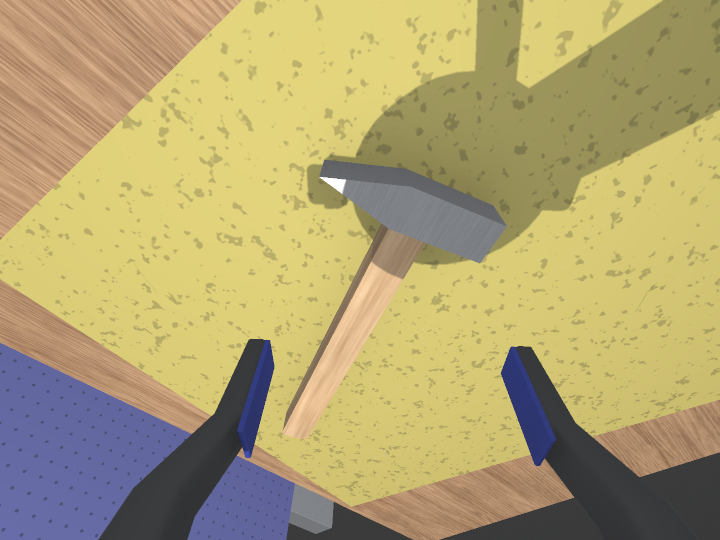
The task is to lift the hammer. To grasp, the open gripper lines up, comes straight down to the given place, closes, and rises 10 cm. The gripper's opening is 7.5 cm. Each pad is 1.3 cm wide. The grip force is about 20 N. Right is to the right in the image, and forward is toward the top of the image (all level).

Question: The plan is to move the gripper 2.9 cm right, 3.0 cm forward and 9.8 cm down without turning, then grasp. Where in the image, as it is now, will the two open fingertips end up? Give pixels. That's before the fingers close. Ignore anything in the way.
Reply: (364, 161) and (515, 165)

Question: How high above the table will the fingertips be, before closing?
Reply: 0.5 cm

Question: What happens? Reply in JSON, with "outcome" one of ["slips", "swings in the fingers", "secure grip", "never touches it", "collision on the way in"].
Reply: {"outcome": "collision on the way in"}

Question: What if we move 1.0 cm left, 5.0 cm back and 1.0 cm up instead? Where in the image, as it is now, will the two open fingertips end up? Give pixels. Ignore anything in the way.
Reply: (258, 462) and (454, 468)

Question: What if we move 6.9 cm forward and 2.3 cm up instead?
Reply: (182, 166) and (648, 179)

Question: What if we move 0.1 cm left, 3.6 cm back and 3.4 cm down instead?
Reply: (296, 349) and (460, 354)

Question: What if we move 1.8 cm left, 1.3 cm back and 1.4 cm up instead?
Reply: (210, 415) and (451, 421)
